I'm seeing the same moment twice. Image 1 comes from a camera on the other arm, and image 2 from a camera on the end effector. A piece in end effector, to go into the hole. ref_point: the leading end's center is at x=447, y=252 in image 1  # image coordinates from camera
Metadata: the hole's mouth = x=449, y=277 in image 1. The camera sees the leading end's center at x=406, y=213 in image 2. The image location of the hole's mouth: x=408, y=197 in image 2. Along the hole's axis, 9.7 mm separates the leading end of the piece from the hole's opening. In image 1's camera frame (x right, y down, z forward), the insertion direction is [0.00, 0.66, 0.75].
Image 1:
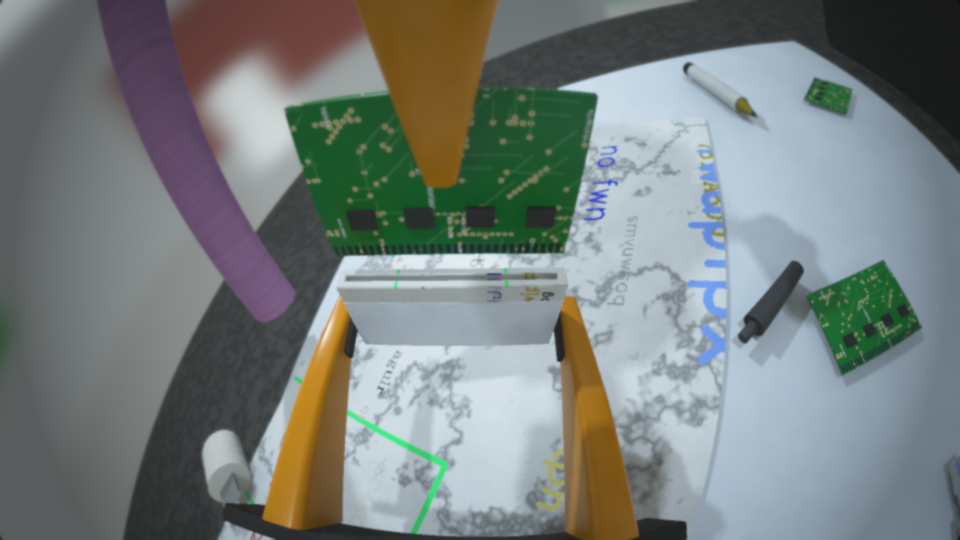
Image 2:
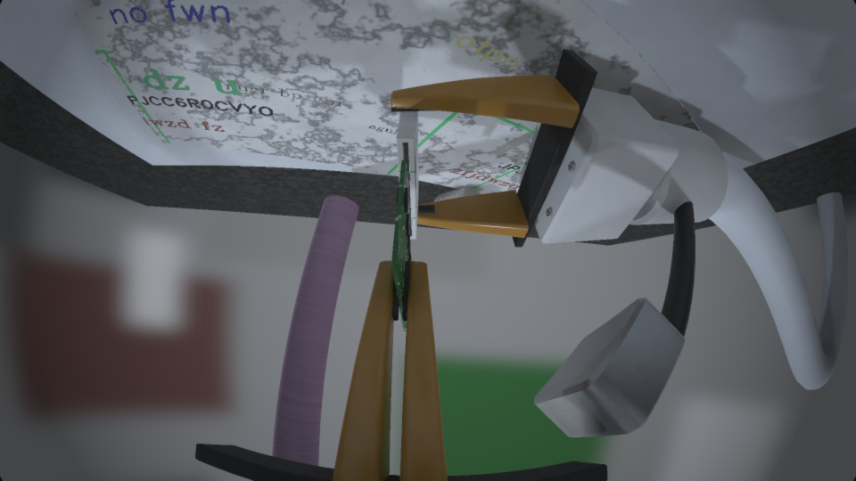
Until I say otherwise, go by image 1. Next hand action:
It's lined up and straight, so slide it straight in.
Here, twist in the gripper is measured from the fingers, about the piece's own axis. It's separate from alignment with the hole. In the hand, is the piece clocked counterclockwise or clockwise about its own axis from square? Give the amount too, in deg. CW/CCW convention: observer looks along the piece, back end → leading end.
0°
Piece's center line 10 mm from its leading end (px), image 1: x=444, y=223
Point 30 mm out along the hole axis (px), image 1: x=441, y=188
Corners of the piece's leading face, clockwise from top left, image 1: x=340, y=252, x=559, y=249, x=560, y=254, x=339, y=256
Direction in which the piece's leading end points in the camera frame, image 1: [0.00, 0.66, 0.75]
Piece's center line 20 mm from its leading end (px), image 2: x=404, y=252
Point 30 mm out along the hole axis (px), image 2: x=404, y=252
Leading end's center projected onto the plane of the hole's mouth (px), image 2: x=408, y=197
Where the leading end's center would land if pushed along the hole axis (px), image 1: x=449, y=277
